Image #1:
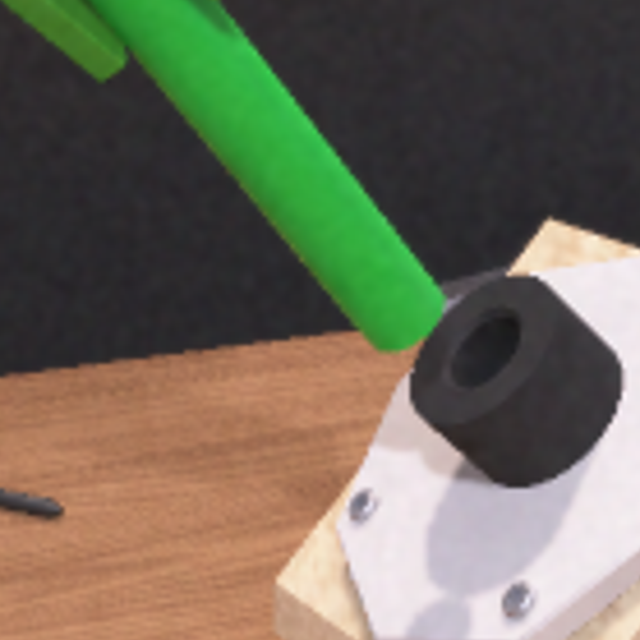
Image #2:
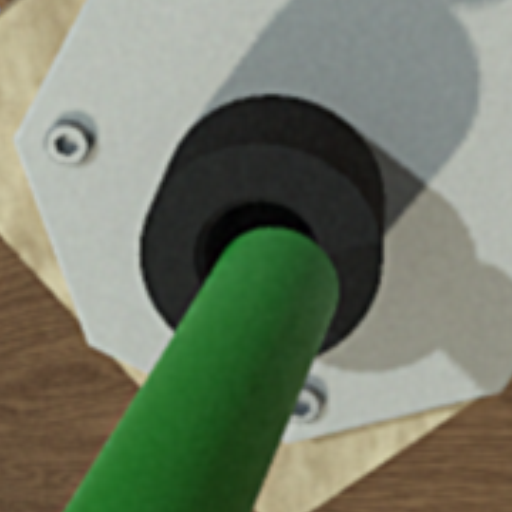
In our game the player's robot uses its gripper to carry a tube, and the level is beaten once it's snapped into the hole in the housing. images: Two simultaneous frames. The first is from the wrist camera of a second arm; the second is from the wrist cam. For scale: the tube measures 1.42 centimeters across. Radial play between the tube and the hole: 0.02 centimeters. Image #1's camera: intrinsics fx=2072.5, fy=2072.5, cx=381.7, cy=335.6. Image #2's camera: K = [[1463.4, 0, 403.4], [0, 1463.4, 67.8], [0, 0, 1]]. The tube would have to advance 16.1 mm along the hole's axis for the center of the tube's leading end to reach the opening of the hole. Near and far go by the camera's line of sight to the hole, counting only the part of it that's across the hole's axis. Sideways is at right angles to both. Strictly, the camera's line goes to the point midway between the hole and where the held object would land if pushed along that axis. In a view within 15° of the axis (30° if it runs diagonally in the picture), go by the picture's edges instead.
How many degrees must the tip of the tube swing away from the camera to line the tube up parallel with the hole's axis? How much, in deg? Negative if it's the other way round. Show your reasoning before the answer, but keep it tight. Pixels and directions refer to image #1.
If it were straight, the tube would be seen about 58° from end-on
It's seen about 54° from end-on
Its tail end leans 58 - 54 = 4° closer to the camera, so its tip points farther from the camera
=> -4
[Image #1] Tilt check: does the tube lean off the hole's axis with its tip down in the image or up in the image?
down
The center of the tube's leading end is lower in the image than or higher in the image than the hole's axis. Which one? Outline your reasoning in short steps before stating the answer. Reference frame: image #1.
Tip at (406, 318), hole at (481, 348)
Gap along the axis ≈ 16.1 mm
Pushed straight in, it lands at (466, 374)
Its miss has a component of 29.4 px down in the image
Scale that way ≈ 6.04 px/mm
Offset = 29.4 / 6.04 = 4.9 mm
=> lower
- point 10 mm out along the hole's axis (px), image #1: (444, 313)
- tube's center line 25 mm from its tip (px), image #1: (324, 215)
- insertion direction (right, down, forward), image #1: [0.62, 0.57, 0.53]
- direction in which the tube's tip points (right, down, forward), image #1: [0.51, 0.63, 0.59]
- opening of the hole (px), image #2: (261, 258)
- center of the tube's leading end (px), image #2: (277, 286)
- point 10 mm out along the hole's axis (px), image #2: (253, 294)
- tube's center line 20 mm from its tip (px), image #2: (233, 371)
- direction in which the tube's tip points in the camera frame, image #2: [0.14, -0.29, 0.95]
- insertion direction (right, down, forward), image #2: [0.00, -0.30, 0.96]
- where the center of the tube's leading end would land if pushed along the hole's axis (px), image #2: (287, 229)
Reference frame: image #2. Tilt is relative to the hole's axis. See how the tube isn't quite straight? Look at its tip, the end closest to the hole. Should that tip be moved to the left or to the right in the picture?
Left
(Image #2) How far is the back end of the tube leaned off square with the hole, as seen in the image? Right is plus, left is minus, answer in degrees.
-8°
